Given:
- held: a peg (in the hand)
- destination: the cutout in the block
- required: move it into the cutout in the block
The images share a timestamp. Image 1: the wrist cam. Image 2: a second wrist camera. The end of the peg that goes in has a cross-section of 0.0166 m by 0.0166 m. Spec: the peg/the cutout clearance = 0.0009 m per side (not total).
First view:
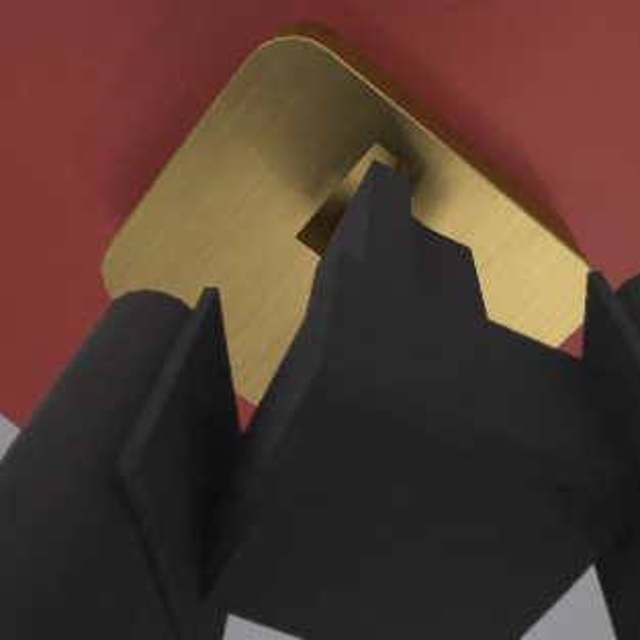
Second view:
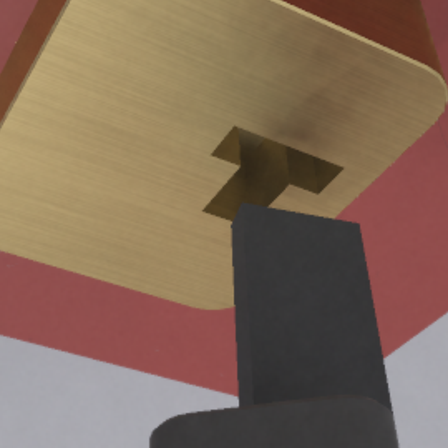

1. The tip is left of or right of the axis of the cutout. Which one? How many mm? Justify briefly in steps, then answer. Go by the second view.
Tip at (280, 248), cutout at (256, 184)
Gap along the axis ≈ 10.2 mm
Pushed straight in, it lands at (275, 192)
Its miss has a component of 17.9 px right
Scale that way ≈ 6.81 px/mm
Offset = 17.9 / 6.81 = 2.6 mm
Answer: 2.6 mm right
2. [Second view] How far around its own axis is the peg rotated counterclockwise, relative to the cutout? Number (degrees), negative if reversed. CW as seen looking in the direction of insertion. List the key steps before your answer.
Across its tip, its midline runs from (223, 239) to (336, 258)
Matched to the cutout, that would run from (229, 231) to (329, 265)
So it's rolled about 13° counterclockwise
Answer: 13
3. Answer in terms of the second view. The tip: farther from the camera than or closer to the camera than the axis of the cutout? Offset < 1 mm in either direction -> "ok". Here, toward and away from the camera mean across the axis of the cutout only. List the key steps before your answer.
The second view: tip at (280, 248), cutout at (256, 184)
The first view: tip at (401, 242), cutout at (385, 230)
Let g be the gap along the axis, d the offset away from the second view's camera, and s the offset to the right in the second view
s ≈ 2.6 mm
In the second view it looks 9.1 mm out along the axis: 0.77 g + 0.64 d - 0.01 s = 9.1
In the first view it looks 2.2 mm across the axis (right is positive): 1.0 d + 0.06 s = 2.2
Solving: g = 10.2 mm, d = 2.0 mm
Answer: farther
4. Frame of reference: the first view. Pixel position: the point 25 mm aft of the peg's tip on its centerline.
(405, 342)
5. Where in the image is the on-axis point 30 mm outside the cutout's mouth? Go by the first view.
(382, 337)
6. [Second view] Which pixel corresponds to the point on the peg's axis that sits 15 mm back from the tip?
(289, 346)
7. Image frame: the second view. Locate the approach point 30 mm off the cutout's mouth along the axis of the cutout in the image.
(270, 374)
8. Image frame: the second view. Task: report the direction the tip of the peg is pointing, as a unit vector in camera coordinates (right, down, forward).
[0.00, -0.70, 0.71]
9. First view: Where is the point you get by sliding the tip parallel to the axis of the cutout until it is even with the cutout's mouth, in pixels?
(400, 214)
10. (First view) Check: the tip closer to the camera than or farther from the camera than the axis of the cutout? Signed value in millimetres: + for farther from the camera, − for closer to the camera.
-2.4
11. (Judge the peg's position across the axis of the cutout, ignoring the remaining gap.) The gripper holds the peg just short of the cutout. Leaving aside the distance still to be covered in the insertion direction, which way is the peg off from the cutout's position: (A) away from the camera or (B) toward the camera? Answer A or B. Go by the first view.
B
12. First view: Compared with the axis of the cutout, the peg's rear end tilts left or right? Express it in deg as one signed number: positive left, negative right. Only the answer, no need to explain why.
0
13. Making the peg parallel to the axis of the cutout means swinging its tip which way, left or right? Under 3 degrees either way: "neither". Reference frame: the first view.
neither
